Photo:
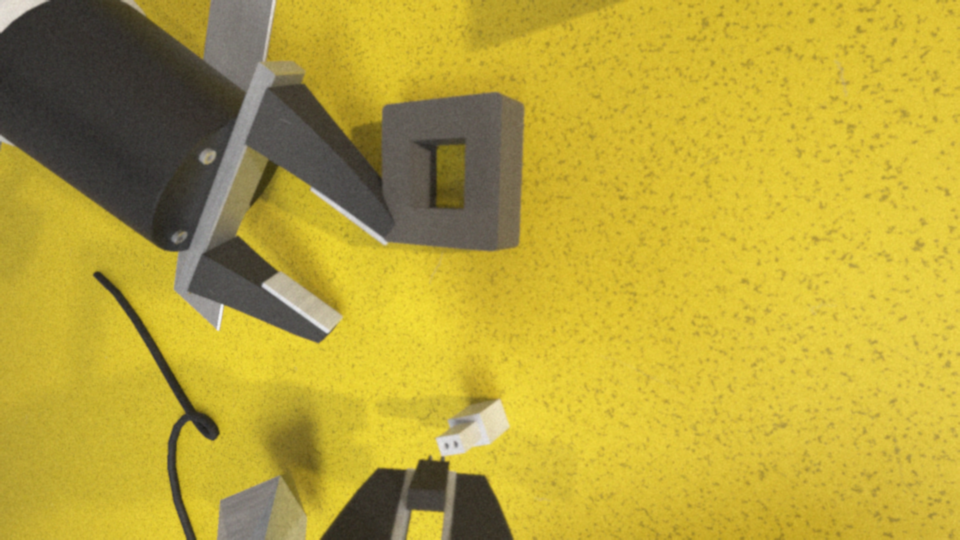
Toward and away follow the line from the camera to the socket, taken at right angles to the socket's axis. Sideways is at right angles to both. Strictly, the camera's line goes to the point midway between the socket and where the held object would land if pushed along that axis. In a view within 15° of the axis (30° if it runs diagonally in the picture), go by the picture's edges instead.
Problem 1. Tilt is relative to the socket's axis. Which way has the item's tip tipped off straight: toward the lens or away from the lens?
Away from the lens, by 33°.

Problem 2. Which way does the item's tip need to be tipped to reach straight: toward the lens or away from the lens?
Toward the lens, by 33°.

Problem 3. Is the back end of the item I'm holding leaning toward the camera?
Yes.

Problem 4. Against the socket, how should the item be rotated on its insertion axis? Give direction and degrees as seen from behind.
Anticlockwise 23°

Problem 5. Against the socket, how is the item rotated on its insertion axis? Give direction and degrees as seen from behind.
Clockwise 23°

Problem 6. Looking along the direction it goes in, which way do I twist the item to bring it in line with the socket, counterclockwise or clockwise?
Twist it 23° counterclockwise.
